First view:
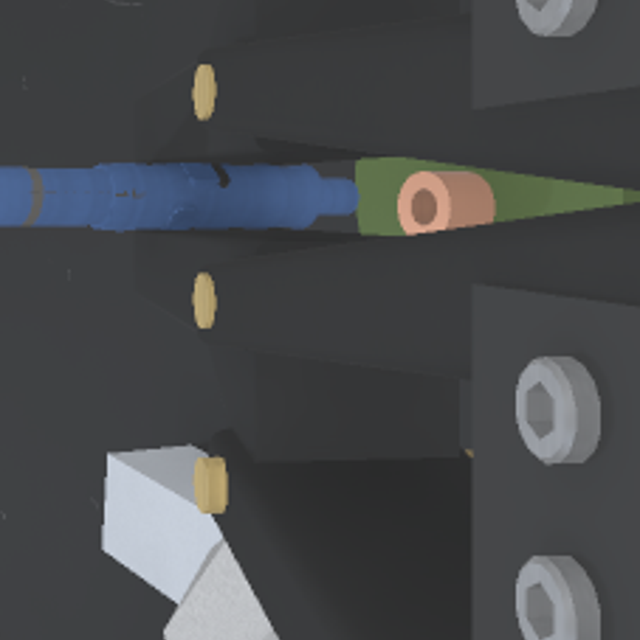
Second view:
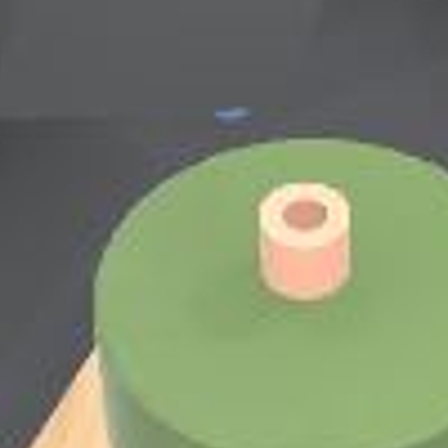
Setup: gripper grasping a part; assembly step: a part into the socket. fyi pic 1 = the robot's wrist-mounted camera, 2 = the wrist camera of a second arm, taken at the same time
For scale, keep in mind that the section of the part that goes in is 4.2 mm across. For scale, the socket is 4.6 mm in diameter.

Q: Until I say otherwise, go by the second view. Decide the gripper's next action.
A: Move the part 7 mm right and 4 mm away from the camera. Then guide it straight in.
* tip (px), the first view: [347, 196]
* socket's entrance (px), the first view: [423, 207]
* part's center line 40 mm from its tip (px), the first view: [40, 196]
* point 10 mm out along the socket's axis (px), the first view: [362, 207]
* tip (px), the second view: [231, 103]
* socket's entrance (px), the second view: [304, 214]
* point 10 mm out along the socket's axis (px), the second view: [303, 143]
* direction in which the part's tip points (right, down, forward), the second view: [0.00, 0.73, 0.68]
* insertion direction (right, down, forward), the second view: [0.00, 0.73, 0.68]
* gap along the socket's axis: 19 mm
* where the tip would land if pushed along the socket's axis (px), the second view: [237, 242]
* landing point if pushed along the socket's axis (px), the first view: [468, 196]
